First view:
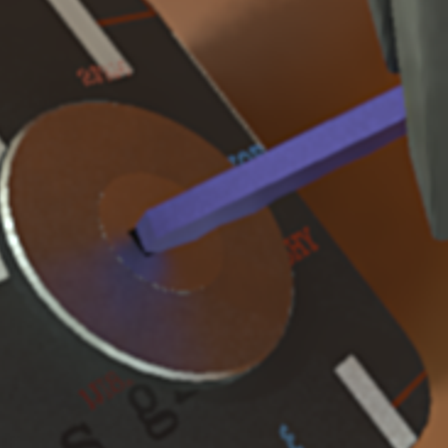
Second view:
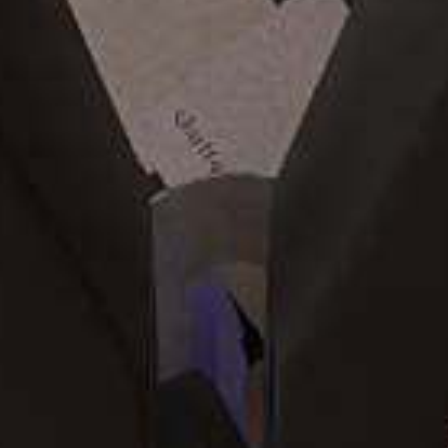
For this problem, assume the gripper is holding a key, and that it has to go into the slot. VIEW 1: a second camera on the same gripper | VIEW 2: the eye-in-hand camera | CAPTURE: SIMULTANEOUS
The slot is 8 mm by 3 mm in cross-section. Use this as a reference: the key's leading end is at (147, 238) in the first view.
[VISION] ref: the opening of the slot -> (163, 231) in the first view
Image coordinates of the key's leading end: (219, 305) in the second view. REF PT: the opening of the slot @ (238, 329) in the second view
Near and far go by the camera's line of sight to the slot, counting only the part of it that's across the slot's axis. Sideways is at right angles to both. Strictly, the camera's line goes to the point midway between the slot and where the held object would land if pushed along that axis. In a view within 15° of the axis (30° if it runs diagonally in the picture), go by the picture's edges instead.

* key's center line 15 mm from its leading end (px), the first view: (283, 172)
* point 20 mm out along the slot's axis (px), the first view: (289, 112)
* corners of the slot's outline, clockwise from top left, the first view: (126, 231), (180, 206), (198, 230), (146, 257)
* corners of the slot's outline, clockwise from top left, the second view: (203, 306), (227, 288), (272, 351), (249, 368)
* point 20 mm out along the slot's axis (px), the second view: (246, 331)
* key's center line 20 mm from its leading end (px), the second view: (220, 383)
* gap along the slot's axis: 0.7 mm
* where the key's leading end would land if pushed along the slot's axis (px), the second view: (219, 305)
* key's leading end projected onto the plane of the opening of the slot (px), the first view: (143, 242)
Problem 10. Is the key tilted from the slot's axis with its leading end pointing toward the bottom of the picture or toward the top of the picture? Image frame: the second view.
up
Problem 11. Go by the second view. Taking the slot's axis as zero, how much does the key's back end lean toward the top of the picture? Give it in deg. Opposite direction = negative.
-20
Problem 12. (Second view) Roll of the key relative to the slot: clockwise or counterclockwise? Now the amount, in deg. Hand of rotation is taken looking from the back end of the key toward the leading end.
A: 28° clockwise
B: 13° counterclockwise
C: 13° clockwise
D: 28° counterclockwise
C
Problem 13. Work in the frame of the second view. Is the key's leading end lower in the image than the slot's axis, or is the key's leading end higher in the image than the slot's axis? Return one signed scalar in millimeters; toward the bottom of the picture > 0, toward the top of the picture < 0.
-2.4
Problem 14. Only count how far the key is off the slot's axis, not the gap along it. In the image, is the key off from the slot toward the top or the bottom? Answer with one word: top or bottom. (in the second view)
top
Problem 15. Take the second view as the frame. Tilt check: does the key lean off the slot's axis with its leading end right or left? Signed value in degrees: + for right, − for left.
1
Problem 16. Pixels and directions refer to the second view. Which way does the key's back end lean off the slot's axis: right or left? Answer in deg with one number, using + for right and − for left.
-1
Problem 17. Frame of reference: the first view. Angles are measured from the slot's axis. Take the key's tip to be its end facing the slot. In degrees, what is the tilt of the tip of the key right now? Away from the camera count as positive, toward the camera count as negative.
-13°
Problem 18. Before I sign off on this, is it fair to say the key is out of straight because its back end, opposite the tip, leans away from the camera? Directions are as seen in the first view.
Yes
